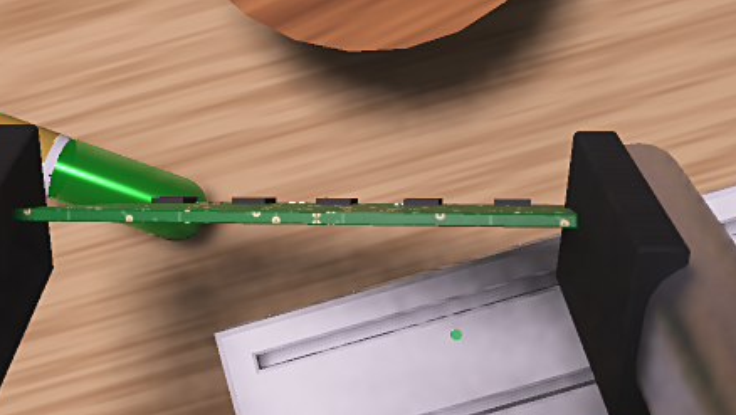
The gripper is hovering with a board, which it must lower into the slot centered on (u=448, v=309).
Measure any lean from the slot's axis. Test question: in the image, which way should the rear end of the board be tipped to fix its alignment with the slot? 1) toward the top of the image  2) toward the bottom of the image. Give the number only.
1

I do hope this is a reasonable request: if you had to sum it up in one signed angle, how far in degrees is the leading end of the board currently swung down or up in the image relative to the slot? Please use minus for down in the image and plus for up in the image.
+5.3°

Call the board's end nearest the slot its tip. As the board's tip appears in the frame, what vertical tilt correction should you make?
Tip tilted down

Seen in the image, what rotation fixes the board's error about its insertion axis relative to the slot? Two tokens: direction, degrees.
anticlockwise 16.6

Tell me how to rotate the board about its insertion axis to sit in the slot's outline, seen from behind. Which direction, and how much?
Counterclockwise, 16.6 degrees

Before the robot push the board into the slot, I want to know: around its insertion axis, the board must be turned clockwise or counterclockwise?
Counterclockwise

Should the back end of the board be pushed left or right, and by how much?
Right, 11.7°

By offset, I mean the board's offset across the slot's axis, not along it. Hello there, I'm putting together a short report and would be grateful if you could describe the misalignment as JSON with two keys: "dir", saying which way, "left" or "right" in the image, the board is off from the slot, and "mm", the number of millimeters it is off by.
{"dir": "left", "mm": 17}

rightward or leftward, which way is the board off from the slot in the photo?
leftward

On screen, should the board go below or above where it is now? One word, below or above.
below
